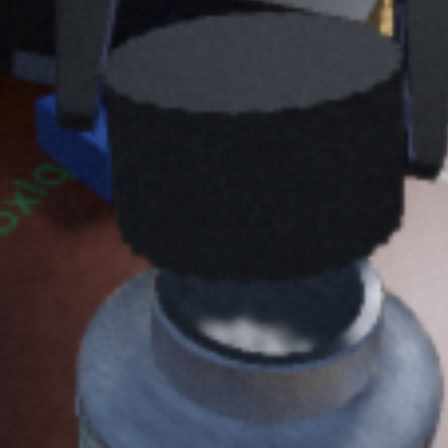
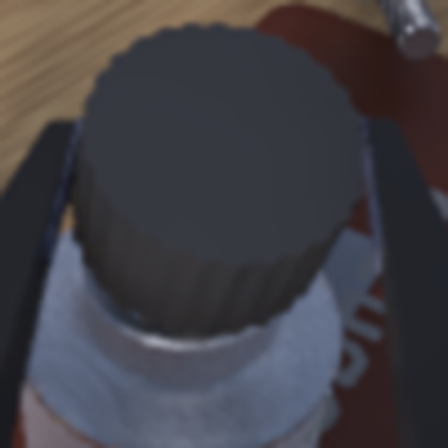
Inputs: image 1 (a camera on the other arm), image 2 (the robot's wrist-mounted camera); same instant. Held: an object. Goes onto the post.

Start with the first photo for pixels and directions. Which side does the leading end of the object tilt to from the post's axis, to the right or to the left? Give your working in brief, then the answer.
Leading end at (260, 212)
20 mm back along its center line: (253, 90)
If it were straight, that would be at (269, 103)
The difference has a component of 16.7 px to the left
At about 6.86 px/mm, that's 16.7 / 6.86 = 2.4 mm
Its top leans asin(2.4 / 20) = 7° that way, so its leading end points to the right
=> right

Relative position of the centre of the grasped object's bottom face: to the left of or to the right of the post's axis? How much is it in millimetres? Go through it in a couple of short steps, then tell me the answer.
Leading end at (260, 212), post at (268, 285)
Gap along the axis ≈ 13.3 mm
Pushed straight on, it lands at (255, 278)
Its miss has a component of 13.6 px to the left
Scale that way ≈ 6.23 px/mm
Offset = 13.6 / 6.23 = 2.2 mm
=> left, 2.2 mm

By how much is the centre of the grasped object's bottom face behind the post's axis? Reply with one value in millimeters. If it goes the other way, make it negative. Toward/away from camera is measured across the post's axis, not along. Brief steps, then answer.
The first photo: leading end at (260, 212), post at (268, 285)
The second photo: leading end at (200, 217), post at (183, 260)
Let g be the gap along the axis, d the offset away from the first photo's camera, and s the offset to the right in the first photo
s ≈ -2.2 mm
In the first photo it looks 10.9 mm out along the axis: 0.76 g + 0.65 d = 10.9
In the second photo it looks 7.4 mm out along the axis: 0.64 g - 0.76 d + 0.03 s = 7.4
Solving: g = 13.2 mm, d = 1.3 mm
=> 1.3

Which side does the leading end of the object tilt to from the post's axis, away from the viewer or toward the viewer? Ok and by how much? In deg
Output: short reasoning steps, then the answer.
If it were straight, the object would be seen about 52° from end-on
It's seen about 64° from end-on
Its top leans 64 - 52 = 12° away from the viewer, so its leading end points toward the viewer
=> toward, 12°
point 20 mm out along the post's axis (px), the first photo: (277, 184)
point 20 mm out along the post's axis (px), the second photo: (190, 182)
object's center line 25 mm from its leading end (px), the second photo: (227, 135)
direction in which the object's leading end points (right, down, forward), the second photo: [-0.22, 0.59, 0.78]
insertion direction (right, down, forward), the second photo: [-0.11, 0.75, 0.65]
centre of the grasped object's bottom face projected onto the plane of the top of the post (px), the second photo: (195, 267)

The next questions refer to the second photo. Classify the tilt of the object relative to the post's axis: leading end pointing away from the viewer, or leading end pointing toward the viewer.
away

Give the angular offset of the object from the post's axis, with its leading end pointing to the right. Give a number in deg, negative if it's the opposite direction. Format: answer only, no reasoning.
-7
